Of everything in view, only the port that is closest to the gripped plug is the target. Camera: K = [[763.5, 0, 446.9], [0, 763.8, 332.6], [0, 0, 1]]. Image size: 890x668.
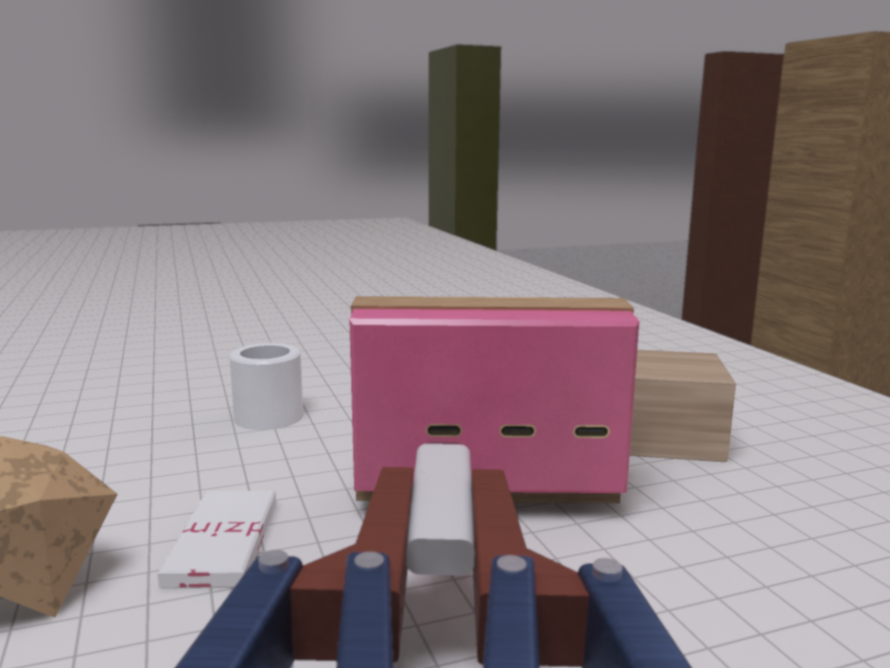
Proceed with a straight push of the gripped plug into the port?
Yes. It's lined up and straight, so push it straight in.
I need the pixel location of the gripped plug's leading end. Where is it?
(443, 445)
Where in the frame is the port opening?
(444, 430)
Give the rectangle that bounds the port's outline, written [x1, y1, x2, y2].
[427, 425, 460, 435]
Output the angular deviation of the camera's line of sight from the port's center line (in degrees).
22 deg
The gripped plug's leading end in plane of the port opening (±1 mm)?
No
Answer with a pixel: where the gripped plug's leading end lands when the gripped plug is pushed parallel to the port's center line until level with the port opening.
(444, 430)
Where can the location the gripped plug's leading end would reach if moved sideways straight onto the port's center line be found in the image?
(443, 445)
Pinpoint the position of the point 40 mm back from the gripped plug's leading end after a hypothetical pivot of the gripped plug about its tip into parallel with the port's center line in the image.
(441, 529)
